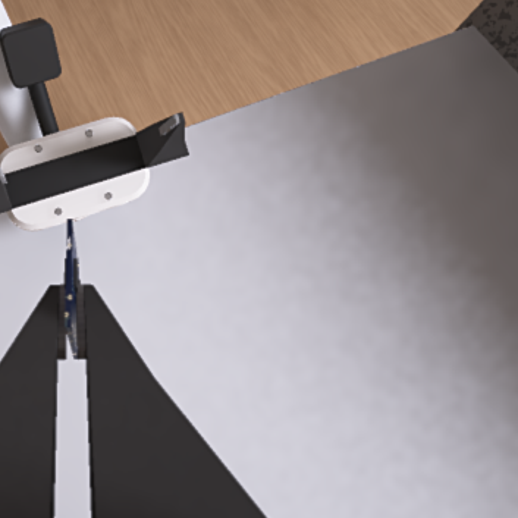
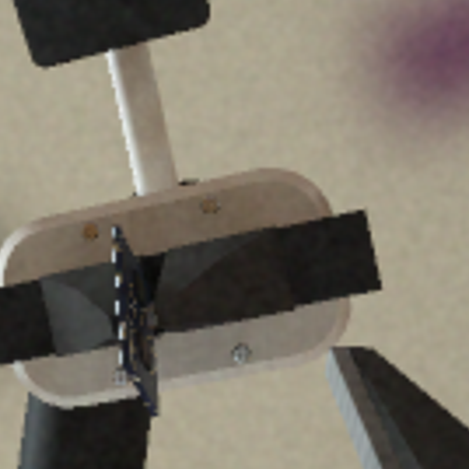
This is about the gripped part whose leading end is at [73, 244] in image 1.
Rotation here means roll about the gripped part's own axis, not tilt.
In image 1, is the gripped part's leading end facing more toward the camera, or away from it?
Away

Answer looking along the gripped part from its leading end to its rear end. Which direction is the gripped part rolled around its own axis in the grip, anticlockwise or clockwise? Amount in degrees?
Clockwise, 4 degrees

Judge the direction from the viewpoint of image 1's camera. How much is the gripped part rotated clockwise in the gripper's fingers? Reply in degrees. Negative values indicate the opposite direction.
-4
